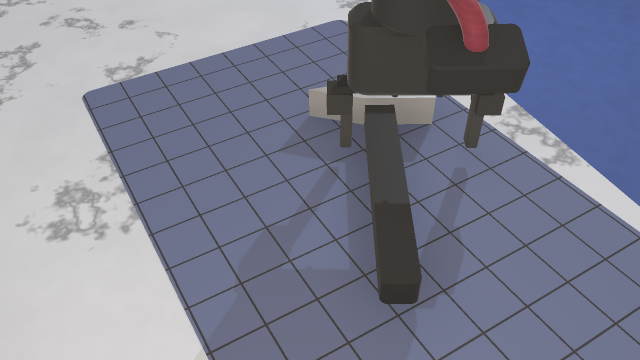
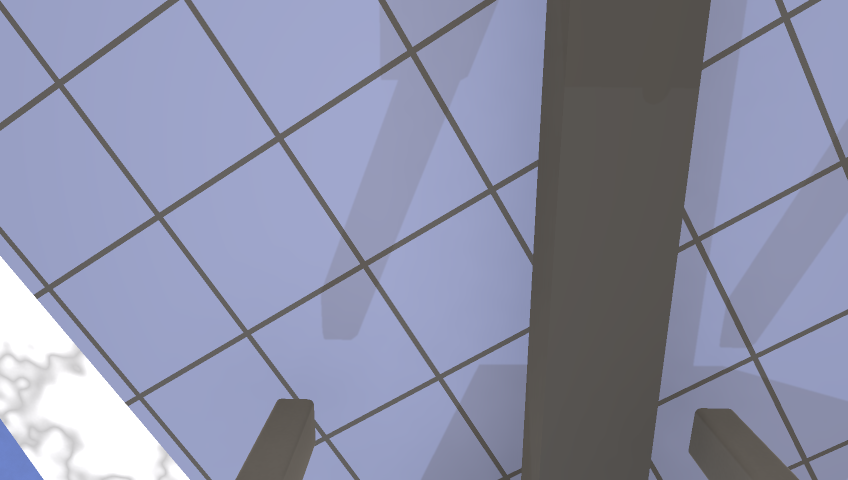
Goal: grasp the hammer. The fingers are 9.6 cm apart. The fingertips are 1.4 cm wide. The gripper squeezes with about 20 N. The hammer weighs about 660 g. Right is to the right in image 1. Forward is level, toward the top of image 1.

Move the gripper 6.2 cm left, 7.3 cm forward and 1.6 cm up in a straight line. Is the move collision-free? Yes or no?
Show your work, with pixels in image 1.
Path of the gripper's tip: (407, 143) to (333, 82)
Height above the table: 1.2 cm to 2.8 cm
After 5.1 cm, a finger hits the hammer at (423, 97).
Answer: No
